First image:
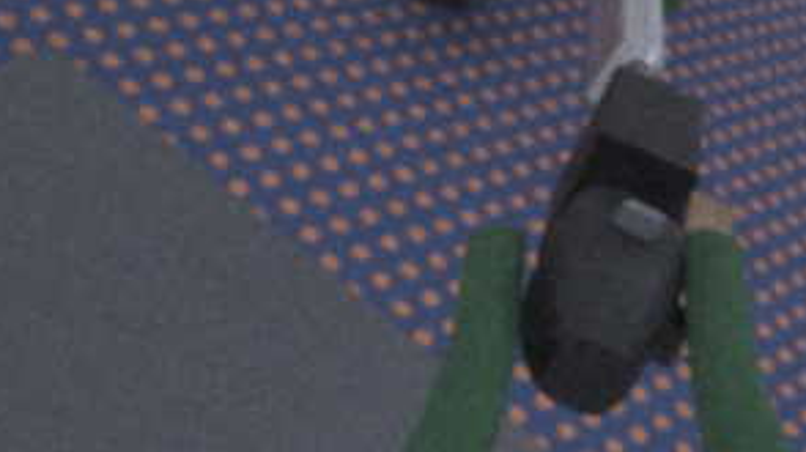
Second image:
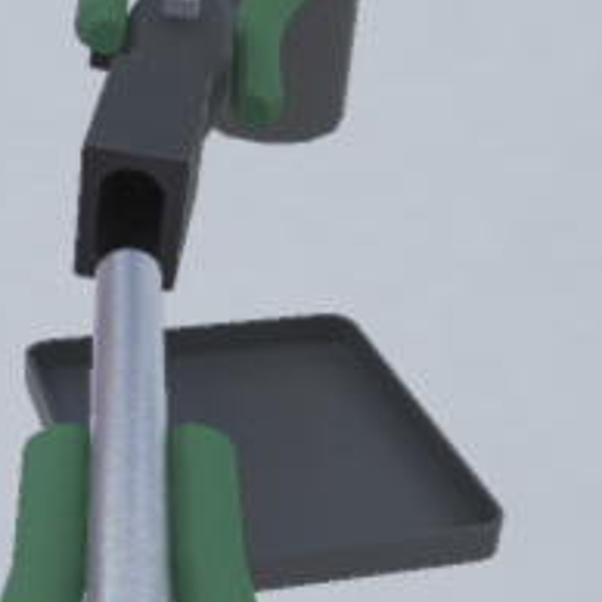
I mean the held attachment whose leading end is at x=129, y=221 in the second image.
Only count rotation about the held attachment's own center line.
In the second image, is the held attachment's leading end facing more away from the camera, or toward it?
toward
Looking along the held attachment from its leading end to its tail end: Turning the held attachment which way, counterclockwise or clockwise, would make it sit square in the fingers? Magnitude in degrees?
23.3° clockwise
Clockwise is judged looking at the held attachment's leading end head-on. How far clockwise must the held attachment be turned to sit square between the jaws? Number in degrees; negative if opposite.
23.3
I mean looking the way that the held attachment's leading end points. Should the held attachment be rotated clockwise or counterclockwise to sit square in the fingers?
counterclockwise
